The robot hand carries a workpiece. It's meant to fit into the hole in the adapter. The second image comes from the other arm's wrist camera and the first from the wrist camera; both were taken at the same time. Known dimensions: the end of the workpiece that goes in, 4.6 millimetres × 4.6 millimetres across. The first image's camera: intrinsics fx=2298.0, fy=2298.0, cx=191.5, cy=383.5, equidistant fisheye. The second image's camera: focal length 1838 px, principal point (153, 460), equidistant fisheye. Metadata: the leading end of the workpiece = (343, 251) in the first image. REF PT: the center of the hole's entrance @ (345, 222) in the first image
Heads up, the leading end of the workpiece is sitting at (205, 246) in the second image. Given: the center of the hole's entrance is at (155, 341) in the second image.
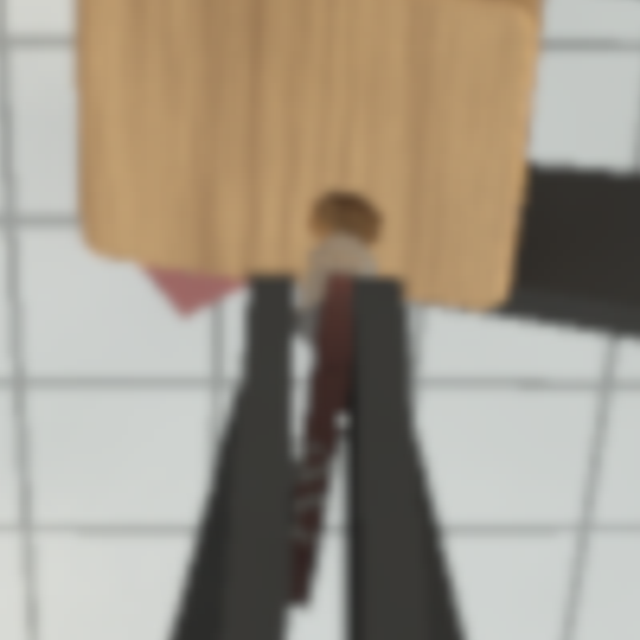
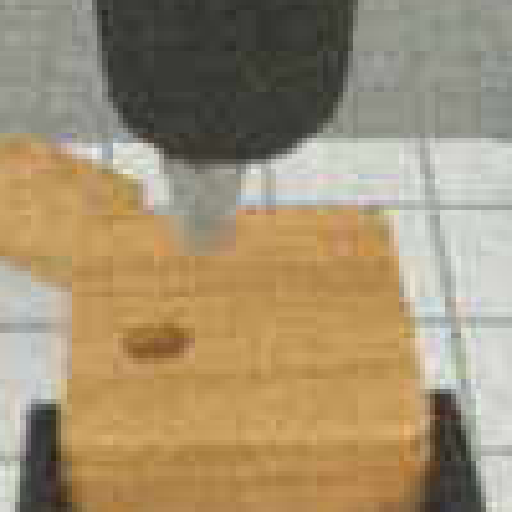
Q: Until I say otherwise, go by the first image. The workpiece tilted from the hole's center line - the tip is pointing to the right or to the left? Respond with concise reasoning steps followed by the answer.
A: Tip at (343, 251)
30 mm back along its center line: (301, 576)
If it were straight, that would be at (259, 574)
The difference has a component of 41.0 px to the right
At about 18.18 px/mm, that's 41.0 / 18.18 = 2.3 mm
Its back end leans asin(2.3 / 30) = 4° that way, so its tip points to the left
Final answer: left

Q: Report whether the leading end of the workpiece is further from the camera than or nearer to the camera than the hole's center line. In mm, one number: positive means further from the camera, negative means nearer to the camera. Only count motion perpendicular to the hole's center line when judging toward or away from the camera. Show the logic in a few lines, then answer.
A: The first image: tip at (343, 251), hole at (345, 222)
The second image: tip at (205, 246), hole at (155, 341)
Let g be the gap along the axis, d the offset away from the first image's camera, and s the offset to the right in the first image
s ≈ 0.4 mm
In the first image it looks 1.9 mm out along the axis: 0.6 g + 0.8 d = 1.9
In the second image it looks 6.3 mm out along the axis: 0.83 g + 0.1 d - 0.55 s = 6.3
Solving: g = 8.3 mm, d = -3.9 mm
Final answer: -3.9

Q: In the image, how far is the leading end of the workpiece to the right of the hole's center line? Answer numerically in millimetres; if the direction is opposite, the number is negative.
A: 0.4
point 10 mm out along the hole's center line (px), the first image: (322, 311)
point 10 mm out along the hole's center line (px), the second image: (150, 220)
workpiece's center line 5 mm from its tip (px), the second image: (204, 185)
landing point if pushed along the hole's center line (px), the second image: (208, 346)
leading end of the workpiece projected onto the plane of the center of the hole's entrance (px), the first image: (361, 179)

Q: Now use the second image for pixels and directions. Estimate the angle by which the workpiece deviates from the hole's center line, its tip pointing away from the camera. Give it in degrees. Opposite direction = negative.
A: 4
